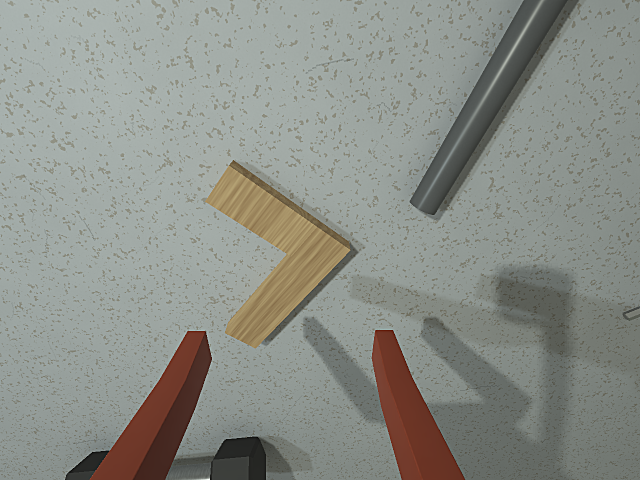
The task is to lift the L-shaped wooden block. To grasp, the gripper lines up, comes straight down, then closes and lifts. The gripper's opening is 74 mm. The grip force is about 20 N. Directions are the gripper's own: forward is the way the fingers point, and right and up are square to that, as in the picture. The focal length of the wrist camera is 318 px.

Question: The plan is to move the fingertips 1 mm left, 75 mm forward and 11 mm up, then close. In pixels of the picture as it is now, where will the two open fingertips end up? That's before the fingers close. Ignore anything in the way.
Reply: [239, 241] and [354, 241]

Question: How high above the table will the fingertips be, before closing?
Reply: 5 mm

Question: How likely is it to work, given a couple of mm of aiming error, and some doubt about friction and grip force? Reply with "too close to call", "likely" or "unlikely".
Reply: likely

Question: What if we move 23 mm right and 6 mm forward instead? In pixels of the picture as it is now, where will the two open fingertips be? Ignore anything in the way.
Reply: [261, 335] and [418, 334]

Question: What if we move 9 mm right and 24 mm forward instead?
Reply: [240, 309] and [383, 308]
